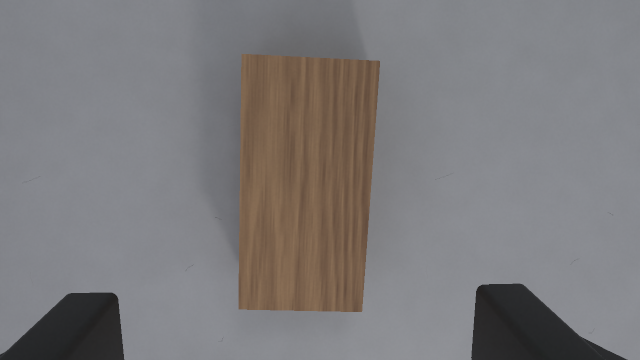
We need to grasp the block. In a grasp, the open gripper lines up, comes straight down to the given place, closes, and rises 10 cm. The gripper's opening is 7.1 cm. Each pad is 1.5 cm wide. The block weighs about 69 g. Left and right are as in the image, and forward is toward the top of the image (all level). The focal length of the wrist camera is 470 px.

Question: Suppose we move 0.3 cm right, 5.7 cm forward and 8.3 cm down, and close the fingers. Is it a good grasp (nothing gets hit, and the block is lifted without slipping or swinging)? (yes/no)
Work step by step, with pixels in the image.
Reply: Open fingertips: [205, 58] and [408, 58]
Their height above the table: 1.9 cm
Way in: clear.
The fingers overlap it by 0.8 cm from their tips.
Width at the pads: 4.6 cm
Once gripped, the pads press on it head-on.
Weight: about 69 g
Center of mass: [305, 183], 4.4 cm horizontally from the middle of where it's gripped
The pads can hold that.
Answer: yes
